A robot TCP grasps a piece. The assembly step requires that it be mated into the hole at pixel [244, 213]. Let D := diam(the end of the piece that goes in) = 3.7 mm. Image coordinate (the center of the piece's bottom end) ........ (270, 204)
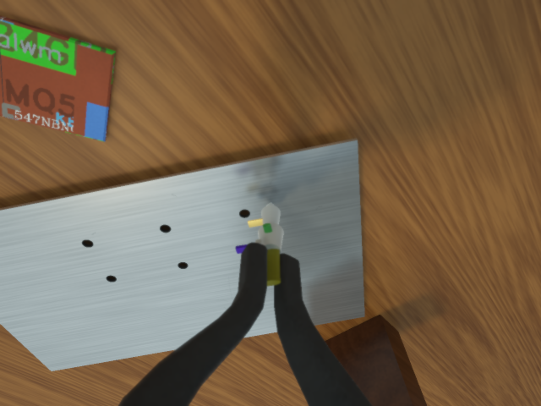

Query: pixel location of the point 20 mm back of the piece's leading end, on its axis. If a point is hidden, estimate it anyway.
(270, 236)
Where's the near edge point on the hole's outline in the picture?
(244, 209)
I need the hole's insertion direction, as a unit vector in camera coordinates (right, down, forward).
[-0.08, -0.61, 0.78]
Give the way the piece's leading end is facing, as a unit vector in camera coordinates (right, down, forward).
[0.00, -0.57, 0.82]
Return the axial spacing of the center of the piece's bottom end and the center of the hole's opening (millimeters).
1.2
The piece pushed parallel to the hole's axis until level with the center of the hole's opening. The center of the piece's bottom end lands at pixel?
(270, 202)
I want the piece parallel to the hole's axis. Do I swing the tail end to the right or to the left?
right
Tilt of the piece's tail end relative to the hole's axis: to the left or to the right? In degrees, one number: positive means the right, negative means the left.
-4
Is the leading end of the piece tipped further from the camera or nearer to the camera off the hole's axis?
further
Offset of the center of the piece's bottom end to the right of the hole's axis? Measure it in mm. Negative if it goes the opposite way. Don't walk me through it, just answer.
10.7
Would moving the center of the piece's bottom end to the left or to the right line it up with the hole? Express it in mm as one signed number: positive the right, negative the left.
-10.7
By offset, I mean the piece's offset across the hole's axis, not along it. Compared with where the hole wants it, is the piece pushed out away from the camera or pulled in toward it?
Pulled in
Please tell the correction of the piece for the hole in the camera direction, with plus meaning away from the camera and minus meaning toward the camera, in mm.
+4.7 mm
